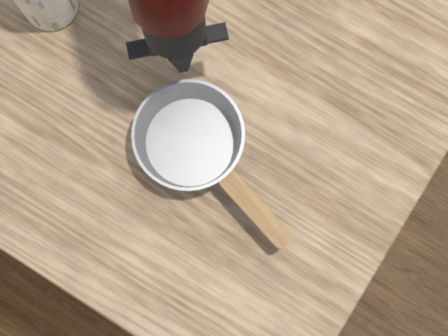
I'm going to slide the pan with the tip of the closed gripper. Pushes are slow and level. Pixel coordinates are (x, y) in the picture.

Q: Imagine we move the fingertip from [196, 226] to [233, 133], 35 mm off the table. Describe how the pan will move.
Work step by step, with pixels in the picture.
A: In the picture, it goes mostly up.
The center of mass is at [193, 144].
The push's line passes right of the center of mass.
Pushing up, right of the center of mass, turns it counterclockwise.
Answer: It slides, and turns counterclockwise by about 40° (seen from above).
